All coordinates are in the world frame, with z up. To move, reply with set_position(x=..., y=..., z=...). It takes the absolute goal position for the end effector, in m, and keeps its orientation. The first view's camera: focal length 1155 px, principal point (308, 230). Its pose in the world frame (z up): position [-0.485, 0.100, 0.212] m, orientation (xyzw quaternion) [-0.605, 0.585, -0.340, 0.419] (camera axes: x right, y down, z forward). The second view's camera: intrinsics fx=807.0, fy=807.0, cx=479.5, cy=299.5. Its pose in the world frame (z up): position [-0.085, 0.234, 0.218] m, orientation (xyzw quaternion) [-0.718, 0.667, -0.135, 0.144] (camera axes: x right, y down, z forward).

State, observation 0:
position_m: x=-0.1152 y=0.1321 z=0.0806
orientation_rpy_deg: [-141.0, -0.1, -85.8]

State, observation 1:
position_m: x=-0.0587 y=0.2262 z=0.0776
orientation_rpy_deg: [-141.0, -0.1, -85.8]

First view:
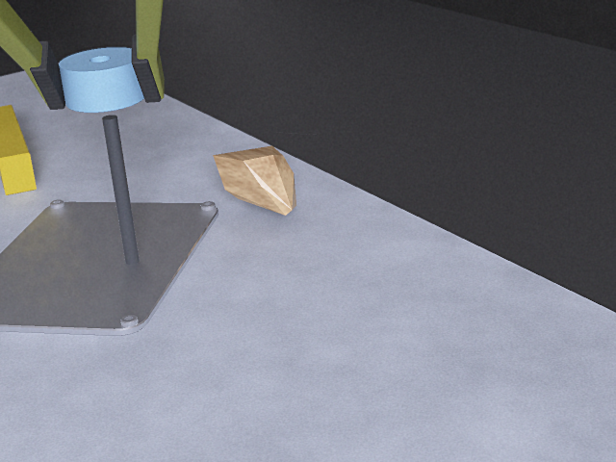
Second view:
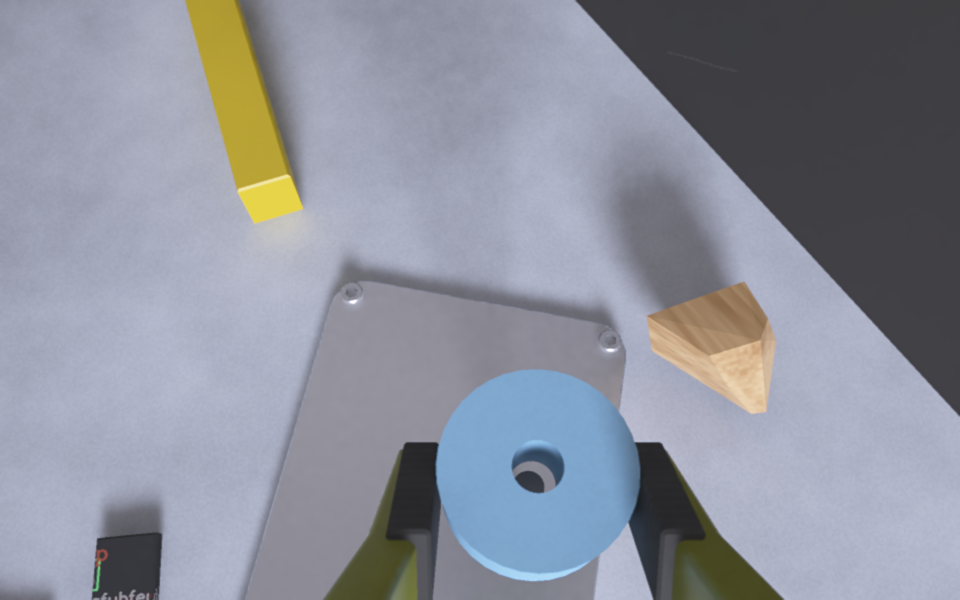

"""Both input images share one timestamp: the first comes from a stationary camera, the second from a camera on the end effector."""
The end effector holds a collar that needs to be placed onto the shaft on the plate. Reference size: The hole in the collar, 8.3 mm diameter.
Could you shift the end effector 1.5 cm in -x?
set_position(x=-0.0737, y=0.2262, z=0.0776)
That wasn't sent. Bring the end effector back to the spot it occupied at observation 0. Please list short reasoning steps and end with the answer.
Now at x=-0.0587 y=0.2262 z=0.0776
Move by x=-0.0565 y=-0.0941 z=0.0030
x: -0.0587 - 0.0565 = -0.1152
y: 0.2262 - 0.0941 = 0.1321
z: 0.0776 + 0.0030 = 0.0806
So: set_position(x=-0.1152, y=0.1321, z=0.0806)
